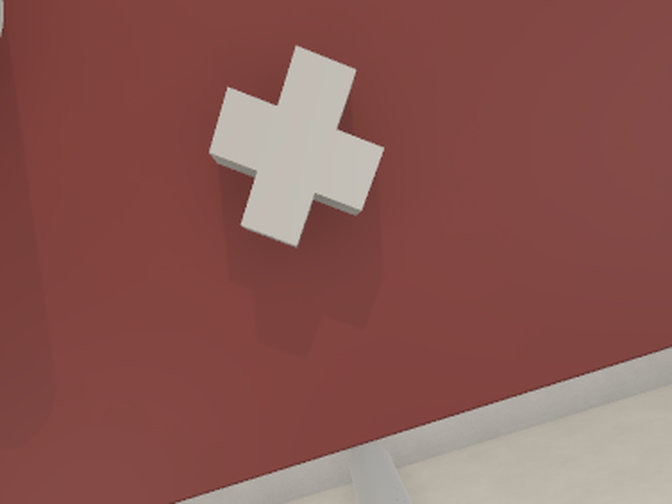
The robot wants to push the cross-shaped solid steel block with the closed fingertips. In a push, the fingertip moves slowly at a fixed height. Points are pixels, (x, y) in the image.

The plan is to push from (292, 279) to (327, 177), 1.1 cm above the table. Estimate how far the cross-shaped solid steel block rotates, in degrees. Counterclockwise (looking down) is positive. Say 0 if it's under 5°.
23
